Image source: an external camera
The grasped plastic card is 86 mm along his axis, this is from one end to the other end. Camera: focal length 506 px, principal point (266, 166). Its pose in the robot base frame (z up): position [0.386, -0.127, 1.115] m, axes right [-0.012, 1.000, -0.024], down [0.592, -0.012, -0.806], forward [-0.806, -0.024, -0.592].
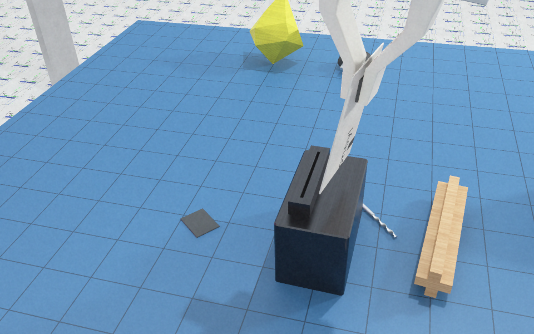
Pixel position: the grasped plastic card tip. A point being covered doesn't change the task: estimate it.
(335, 172)

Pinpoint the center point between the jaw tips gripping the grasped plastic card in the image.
(358, 94)

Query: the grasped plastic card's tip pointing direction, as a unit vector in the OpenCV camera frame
[-0.14, 0.76, 0.64]

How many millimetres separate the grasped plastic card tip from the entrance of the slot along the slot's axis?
6.8 mm

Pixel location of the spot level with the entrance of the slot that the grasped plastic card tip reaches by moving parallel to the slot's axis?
(334, 180)

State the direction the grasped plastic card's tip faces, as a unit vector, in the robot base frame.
[-0.06, -0.16, -0.98]

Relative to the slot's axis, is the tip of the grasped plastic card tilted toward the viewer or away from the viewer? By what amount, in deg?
away, 3°

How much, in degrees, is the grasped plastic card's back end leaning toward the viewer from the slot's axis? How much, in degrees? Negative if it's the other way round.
3

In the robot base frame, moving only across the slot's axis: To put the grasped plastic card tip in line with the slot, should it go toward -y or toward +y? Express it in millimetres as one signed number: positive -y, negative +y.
16.0

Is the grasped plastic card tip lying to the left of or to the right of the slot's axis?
right

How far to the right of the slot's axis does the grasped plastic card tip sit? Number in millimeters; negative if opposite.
16.8

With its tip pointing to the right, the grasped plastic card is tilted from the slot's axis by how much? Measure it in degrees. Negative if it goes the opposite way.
-10

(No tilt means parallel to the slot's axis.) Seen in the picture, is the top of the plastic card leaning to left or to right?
right

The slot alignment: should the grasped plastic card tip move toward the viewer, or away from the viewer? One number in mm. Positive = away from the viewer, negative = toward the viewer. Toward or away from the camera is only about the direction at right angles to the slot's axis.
6.8

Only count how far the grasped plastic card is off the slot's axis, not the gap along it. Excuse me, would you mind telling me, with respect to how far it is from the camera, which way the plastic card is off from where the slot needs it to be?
Too near the camera

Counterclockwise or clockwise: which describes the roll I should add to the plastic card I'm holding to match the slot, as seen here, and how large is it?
Counterclockwise, 11°.

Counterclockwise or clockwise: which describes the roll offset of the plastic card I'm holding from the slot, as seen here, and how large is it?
Clockwise, 11°.
